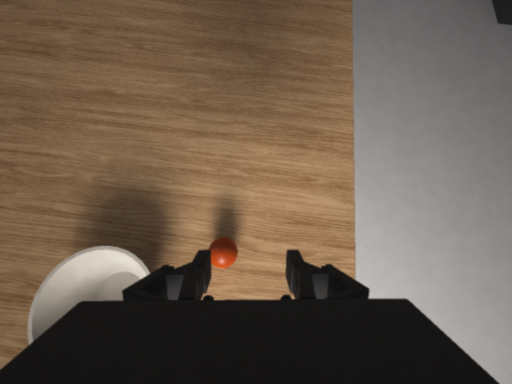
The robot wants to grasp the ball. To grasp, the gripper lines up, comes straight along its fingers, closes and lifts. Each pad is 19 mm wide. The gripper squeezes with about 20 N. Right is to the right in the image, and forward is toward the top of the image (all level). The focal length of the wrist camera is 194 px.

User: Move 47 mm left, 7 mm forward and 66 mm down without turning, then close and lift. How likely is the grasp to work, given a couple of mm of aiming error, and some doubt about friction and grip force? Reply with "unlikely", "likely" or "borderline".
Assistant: unlikely
